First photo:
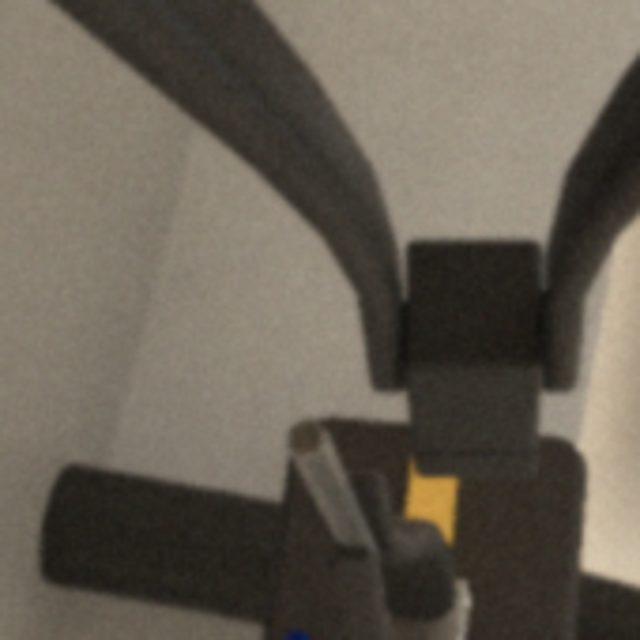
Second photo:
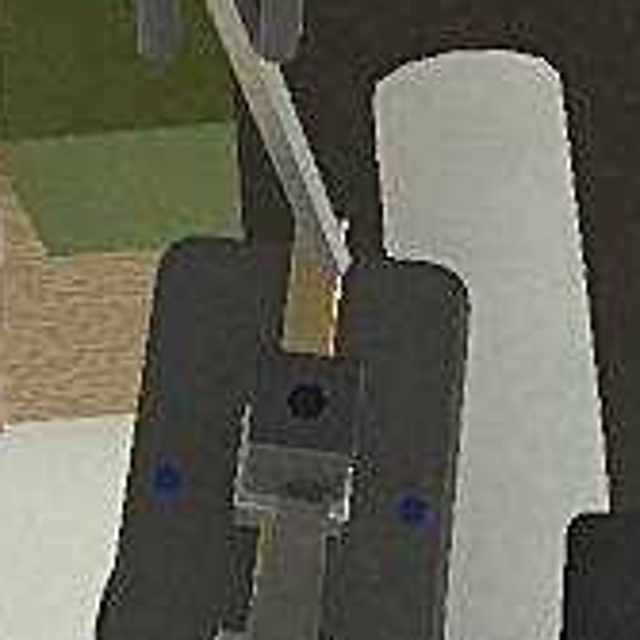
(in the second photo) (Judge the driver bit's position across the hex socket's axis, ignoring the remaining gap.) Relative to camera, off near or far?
Far
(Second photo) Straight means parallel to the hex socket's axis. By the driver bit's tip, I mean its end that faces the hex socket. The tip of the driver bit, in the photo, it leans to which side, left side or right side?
right
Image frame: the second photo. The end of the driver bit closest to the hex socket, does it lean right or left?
It leans right.
